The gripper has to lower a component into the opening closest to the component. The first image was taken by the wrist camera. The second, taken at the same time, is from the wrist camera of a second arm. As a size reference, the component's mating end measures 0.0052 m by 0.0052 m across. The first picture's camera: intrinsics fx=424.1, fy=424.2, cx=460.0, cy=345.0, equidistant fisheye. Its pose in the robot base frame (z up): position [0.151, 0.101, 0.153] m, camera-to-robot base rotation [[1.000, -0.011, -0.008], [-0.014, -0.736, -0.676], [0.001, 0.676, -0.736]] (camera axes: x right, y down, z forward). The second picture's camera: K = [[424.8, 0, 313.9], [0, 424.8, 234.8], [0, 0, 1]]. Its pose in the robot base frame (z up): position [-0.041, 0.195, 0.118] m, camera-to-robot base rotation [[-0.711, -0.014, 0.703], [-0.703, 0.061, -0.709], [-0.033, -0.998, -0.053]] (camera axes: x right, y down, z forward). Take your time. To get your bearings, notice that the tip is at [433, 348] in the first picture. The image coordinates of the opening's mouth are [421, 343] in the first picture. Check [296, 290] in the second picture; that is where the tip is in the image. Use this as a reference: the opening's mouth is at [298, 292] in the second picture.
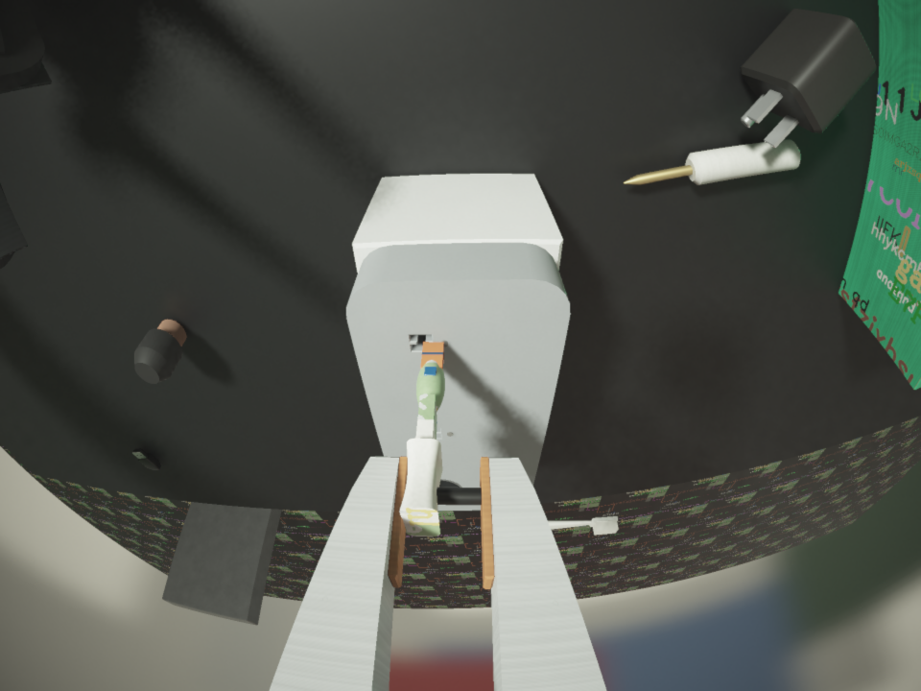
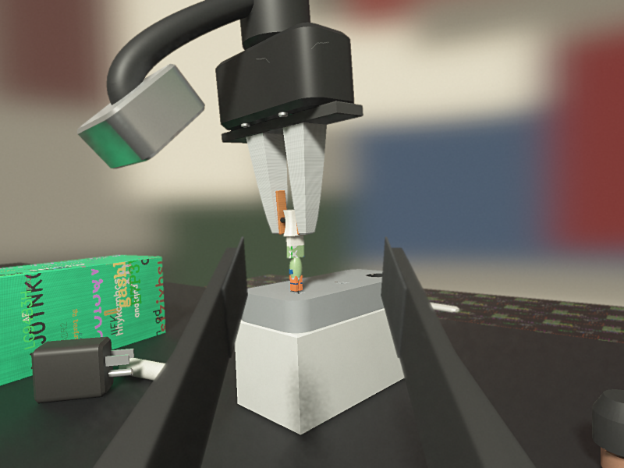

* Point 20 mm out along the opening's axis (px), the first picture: [415, 403]
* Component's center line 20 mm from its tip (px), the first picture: [428, 410]
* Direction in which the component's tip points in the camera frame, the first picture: [0.01, -0.68, 0.73]
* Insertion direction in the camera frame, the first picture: [0.00, -0.68, 0.74]
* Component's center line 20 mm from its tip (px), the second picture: [295, 256]
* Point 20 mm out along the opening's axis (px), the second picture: [297, 258]
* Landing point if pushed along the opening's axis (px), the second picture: [296, 291]
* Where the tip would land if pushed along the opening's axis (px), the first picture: [434, 346]

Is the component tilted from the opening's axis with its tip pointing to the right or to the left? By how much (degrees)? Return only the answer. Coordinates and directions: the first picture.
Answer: 1° right

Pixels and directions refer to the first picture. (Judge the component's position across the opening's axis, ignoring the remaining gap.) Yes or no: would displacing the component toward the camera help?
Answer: Yes

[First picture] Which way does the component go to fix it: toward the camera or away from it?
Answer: Toward the camera, 0.7 mm.

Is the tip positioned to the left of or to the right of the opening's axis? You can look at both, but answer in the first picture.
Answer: Right

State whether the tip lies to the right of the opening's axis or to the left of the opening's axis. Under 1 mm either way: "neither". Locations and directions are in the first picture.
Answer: Right

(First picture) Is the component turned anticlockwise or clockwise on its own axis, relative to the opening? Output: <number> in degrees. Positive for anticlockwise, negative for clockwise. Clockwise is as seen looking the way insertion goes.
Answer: -1

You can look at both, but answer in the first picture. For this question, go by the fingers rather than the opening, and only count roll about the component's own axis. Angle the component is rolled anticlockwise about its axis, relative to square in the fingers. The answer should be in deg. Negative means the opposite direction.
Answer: 0

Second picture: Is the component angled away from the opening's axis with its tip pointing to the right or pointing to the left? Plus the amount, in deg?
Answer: 1° left

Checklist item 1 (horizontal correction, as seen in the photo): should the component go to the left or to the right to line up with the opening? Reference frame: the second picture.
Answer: Right
